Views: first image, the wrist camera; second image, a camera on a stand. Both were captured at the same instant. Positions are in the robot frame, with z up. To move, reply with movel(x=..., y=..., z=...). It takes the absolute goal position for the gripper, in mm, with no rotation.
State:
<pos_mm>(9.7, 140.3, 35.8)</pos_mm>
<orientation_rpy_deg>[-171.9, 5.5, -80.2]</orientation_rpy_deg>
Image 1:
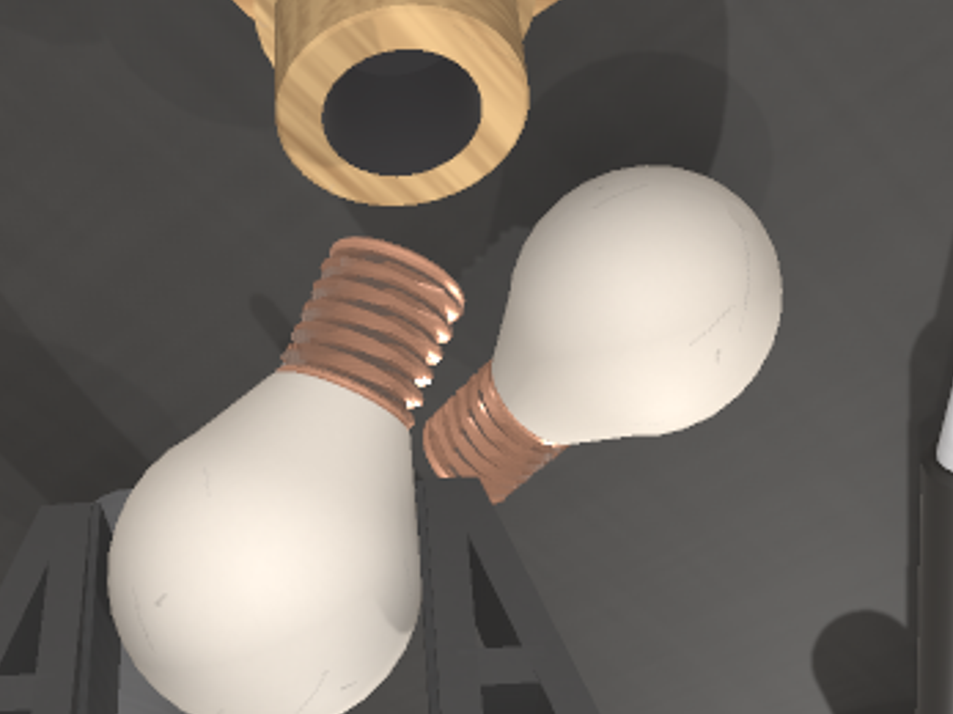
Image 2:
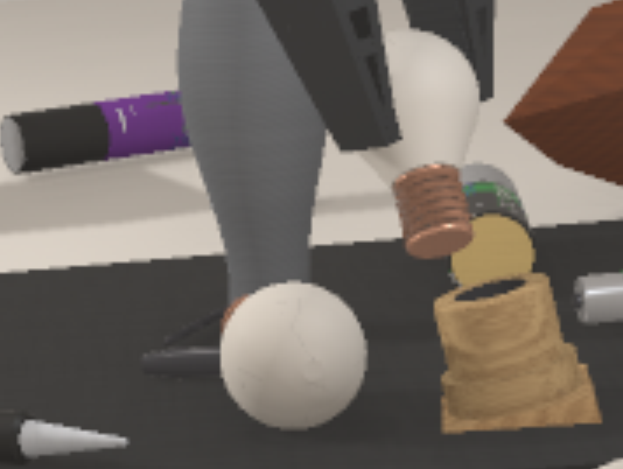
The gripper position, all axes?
(9.7, 140.3, 35.8)

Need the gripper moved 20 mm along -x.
movel(x=-10.3, y=140.3, z=35.8)
